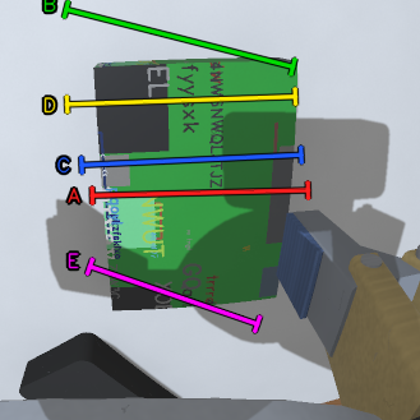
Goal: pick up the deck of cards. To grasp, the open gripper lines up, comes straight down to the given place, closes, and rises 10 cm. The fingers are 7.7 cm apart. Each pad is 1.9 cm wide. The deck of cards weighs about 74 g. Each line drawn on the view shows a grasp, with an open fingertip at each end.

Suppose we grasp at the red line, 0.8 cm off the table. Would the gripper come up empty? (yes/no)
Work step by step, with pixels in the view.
Open fingertips: (92, 195) and (308, 190)
Way in: clear.
The fingers overlap it by 0.9 cm from their tips.
Width at the pads: 6.1 cm
Once gripped, the pads press on it head-on.
Weight: about 74 g
Center of mass: (196, 190), 0.2 cm horizontally from the middle of where it's gripped
The pads can hold that.
Answer: no
